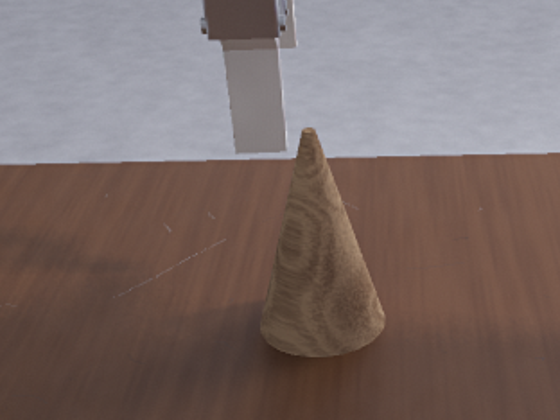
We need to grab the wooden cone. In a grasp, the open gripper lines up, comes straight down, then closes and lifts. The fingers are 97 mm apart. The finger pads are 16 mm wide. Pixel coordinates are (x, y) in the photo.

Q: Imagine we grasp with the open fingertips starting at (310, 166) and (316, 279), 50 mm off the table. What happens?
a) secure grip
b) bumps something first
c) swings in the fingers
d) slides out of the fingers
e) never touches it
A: a
